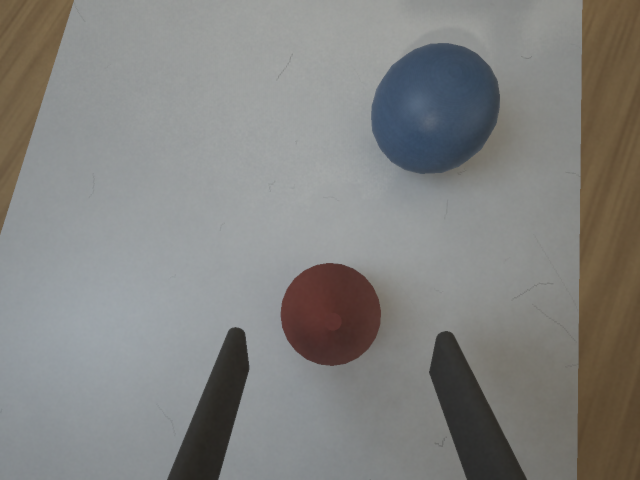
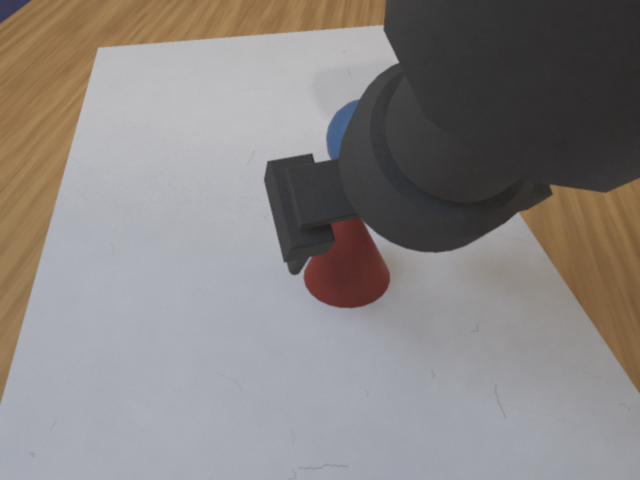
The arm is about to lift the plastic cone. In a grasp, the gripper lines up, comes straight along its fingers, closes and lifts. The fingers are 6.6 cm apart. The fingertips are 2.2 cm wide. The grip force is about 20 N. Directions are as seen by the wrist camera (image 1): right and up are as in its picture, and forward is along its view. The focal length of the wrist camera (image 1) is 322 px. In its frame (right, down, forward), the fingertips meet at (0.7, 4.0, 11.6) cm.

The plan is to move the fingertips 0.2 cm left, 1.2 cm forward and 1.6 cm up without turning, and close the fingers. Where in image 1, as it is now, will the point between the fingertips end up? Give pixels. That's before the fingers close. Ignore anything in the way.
(331, 300)

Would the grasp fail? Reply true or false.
false

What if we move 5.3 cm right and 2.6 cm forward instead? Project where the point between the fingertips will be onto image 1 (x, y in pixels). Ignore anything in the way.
(456, 330)

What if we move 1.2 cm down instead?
(339, 383)
